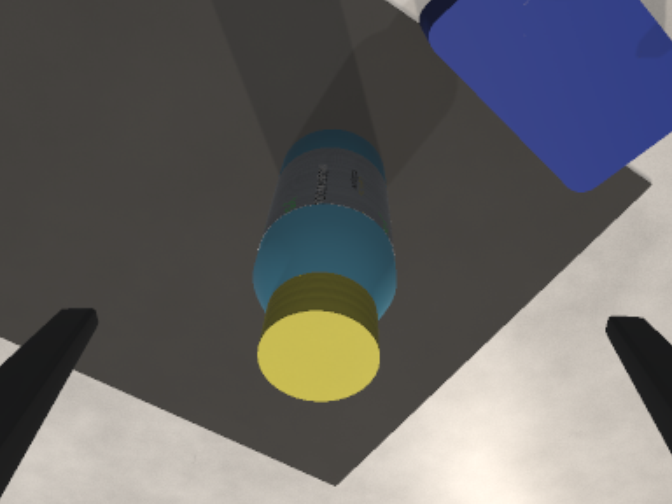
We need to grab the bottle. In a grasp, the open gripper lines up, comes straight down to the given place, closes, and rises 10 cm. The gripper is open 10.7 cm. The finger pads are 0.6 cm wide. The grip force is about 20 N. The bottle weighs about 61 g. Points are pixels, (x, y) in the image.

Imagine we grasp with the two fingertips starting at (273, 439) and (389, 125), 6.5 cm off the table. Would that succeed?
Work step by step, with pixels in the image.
Way in: clear.
The fingers overlap it by 1.6 cm from their tips.
Width at the pads: 2.9 cm
Once gripped, the pads press on it about 30° from head-on.
Weight: about 61 g
Center of mass: (328, 235), 0.1 cm horizontally from the middle of where it's gripped
The pads can hold that.
Answer: Yes
